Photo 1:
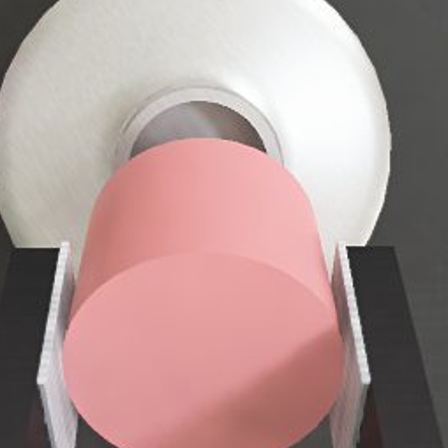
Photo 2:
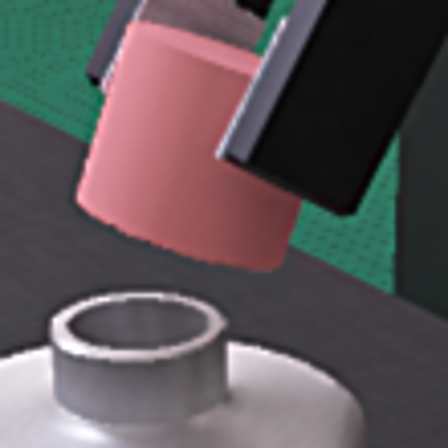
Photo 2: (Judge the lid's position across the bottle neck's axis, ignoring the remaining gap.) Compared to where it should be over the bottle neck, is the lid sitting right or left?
right
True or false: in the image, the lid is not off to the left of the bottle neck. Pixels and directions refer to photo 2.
True
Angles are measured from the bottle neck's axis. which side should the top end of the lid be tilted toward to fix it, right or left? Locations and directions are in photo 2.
left
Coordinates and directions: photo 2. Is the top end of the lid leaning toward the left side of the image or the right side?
Right side
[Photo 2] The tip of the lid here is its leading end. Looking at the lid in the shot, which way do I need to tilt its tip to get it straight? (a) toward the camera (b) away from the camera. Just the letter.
b
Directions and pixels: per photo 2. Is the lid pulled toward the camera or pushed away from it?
pushed
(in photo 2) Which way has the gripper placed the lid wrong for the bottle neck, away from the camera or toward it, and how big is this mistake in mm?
Away from the camera, 3.2 mm.
